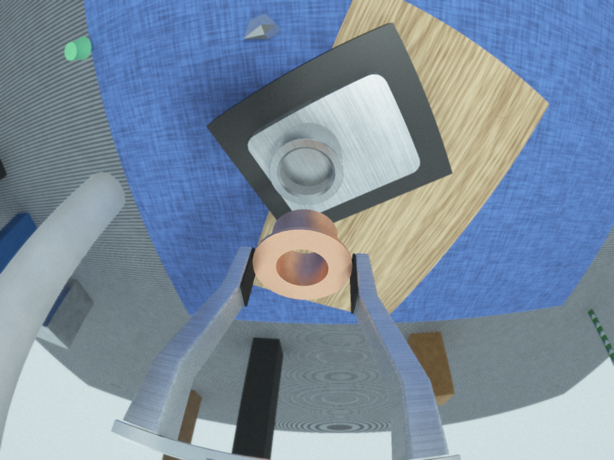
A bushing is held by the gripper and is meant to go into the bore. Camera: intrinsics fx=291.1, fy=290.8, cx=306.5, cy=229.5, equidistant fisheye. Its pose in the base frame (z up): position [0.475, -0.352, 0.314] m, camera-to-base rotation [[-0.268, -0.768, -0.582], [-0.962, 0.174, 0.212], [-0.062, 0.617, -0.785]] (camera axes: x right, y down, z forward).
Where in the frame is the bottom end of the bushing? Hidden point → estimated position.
(304, 236)
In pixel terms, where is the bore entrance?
(306, 173)
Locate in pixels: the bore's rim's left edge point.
(279, 170)
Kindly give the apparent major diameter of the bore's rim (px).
53
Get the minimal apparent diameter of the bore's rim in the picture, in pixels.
47
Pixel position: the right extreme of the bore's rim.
(332, 177)
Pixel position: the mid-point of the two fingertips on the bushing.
(303, 261)
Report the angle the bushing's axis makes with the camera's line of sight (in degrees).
39.9
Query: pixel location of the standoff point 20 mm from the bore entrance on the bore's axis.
(304, 187)
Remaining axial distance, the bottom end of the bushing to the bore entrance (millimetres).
63.4 mm
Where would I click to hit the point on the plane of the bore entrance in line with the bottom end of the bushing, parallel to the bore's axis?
(310, 182)
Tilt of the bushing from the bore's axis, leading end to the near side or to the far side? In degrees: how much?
0.3° to the near side
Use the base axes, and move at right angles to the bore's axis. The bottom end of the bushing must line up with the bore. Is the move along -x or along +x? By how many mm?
7.8 mm +x
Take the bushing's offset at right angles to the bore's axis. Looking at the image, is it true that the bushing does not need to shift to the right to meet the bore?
Yes
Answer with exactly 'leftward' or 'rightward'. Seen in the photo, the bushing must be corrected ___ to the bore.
leftward
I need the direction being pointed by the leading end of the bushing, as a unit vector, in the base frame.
[0.01, 0.01, -1.00]
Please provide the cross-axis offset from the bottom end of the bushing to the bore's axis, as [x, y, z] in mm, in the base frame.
[7.8, 1.4, 0.0]
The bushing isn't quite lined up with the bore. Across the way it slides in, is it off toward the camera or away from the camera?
away
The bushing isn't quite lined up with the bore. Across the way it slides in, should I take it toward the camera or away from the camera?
toward
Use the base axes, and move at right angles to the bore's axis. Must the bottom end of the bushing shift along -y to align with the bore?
no
